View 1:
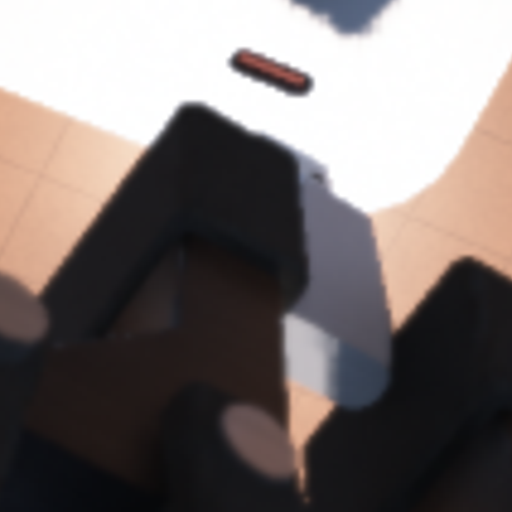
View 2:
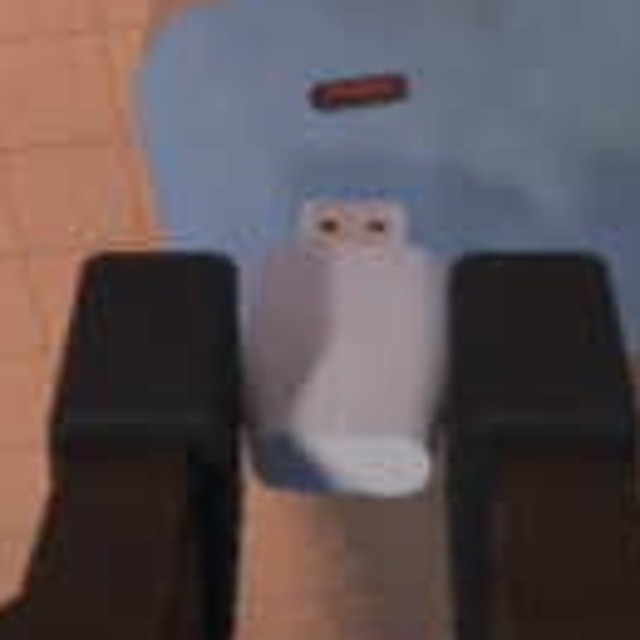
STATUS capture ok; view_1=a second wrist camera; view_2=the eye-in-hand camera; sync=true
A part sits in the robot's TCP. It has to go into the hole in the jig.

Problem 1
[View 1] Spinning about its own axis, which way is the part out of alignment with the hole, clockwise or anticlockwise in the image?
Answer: It's out clockwise.

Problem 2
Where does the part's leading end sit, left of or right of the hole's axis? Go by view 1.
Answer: Right

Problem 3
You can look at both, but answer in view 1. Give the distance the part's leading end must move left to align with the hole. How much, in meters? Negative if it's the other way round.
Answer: 0.0009

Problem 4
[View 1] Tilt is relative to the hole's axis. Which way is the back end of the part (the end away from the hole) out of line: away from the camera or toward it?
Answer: Away from the camera

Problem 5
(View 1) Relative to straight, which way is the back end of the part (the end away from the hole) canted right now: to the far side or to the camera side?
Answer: Far side

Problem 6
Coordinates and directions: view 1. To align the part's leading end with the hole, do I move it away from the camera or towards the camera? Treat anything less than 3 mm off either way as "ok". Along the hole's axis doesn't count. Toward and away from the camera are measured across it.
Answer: ok
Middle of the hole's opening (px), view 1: (271, 73)
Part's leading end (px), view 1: (288, 155)
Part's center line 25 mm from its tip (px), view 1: (313, 350)
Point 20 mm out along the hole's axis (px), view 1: (281, 188)
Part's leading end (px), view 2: (354, 213)
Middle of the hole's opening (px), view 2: (359, 93)
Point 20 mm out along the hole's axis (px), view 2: (361, 243)
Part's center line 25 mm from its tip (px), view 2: (340, 452)
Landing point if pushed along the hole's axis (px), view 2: (353, 100)
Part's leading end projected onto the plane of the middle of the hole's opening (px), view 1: (280, 69)
